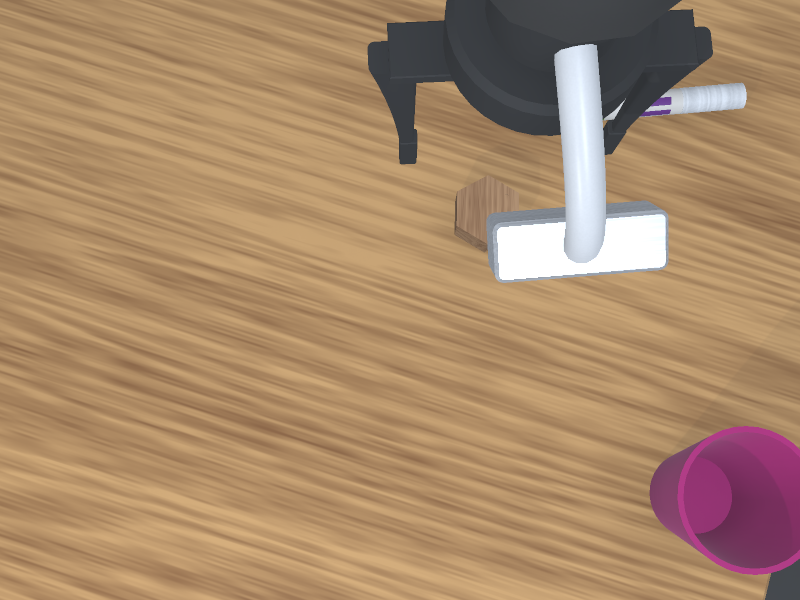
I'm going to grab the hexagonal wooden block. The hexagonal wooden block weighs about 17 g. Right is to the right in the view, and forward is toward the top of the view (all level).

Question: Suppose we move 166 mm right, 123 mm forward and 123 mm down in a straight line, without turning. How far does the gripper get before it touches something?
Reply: All the way
